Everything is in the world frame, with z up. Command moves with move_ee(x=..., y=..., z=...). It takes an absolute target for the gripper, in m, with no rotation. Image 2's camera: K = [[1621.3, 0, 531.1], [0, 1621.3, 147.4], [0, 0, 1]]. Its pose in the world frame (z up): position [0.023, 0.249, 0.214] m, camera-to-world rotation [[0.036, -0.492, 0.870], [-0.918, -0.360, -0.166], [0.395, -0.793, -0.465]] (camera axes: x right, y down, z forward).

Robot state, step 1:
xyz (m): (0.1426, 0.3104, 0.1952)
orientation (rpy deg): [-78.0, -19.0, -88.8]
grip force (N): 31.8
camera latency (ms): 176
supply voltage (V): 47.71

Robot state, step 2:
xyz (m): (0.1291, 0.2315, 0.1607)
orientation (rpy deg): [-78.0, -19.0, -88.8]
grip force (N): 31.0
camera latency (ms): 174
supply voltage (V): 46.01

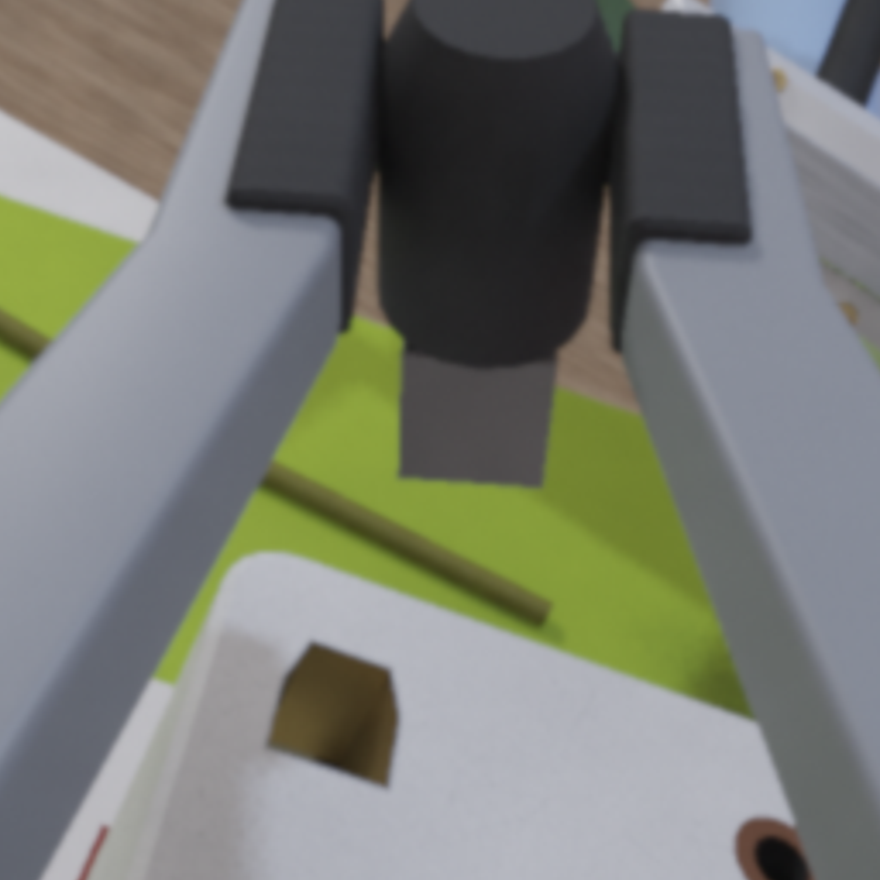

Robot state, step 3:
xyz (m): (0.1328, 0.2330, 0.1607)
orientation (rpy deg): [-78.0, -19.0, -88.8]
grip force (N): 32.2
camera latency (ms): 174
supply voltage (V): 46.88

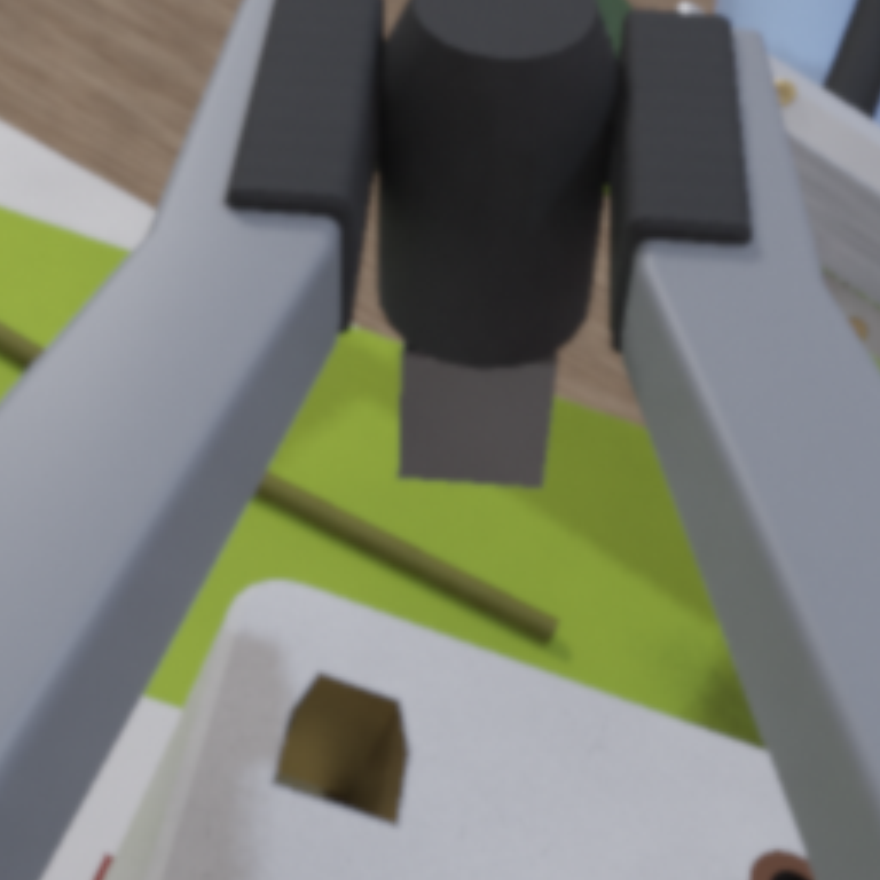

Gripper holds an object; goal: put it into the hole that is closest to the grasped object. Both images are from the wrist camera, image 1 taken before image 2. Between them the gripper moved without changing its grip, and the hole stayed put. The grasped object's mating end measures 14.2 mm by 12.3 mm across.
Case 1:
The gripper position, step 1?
(0.1426, 0.3104, 0.1952)
